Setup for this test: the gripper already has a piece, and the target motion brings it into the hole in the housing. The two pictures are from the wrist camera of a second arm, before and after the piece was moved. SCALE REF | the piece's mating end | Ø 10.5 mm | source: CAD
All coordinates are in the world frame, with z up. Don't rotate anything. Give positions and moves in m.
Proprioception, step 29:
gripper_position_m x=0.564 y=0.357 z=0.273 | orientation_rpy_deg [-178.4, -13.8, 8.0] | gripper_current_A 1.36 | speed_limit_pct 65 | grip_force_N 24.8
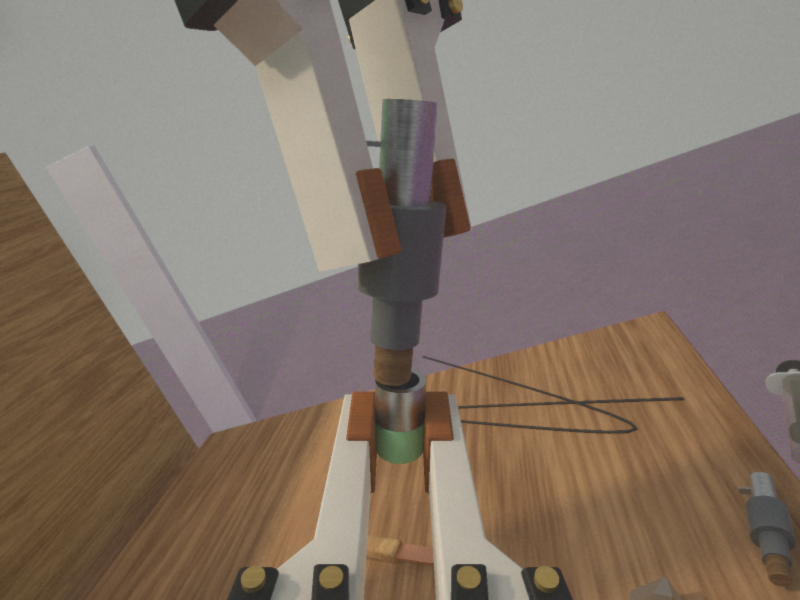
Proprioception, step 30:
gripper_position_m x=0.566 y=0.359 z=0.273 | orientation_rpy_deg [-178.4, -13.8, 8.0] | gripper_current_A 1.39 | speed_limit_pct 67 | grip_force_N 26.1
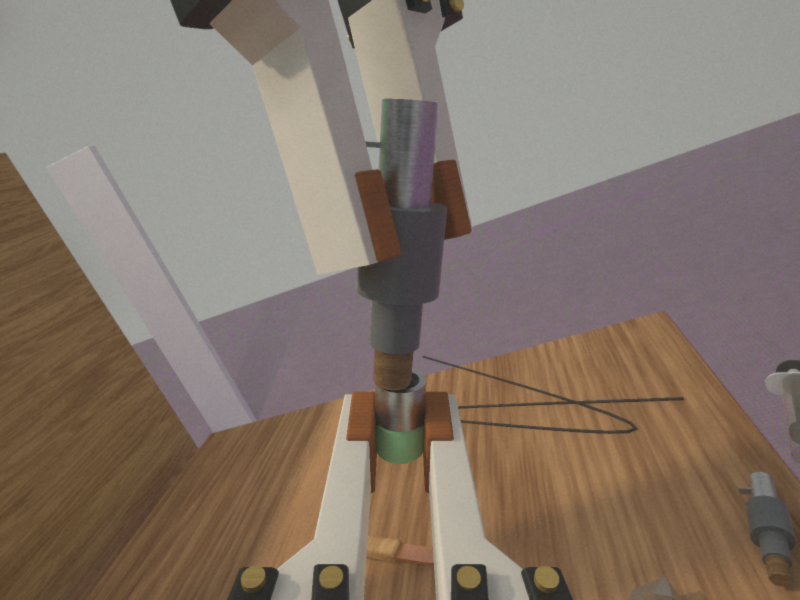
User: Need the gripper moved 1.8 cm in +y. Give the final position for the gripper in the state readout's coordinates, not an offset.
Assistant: x=0.566 y=0.377 z=0.273

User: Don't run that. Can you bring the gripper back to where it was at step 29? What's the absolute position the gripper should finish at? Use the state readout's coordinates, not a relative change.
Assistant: x=0.564 y=0.357 z=0.273
